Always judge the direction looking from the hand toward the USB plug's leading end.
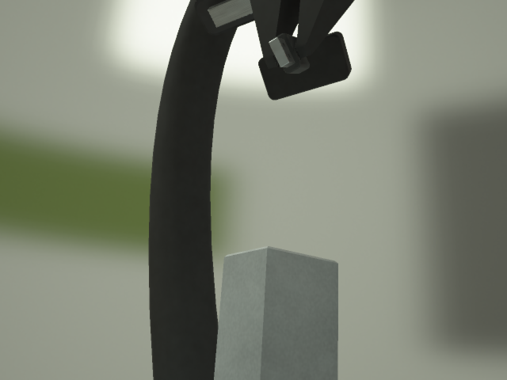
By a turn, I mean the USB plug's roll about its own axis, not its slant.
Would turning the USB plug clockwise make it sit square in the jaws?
no
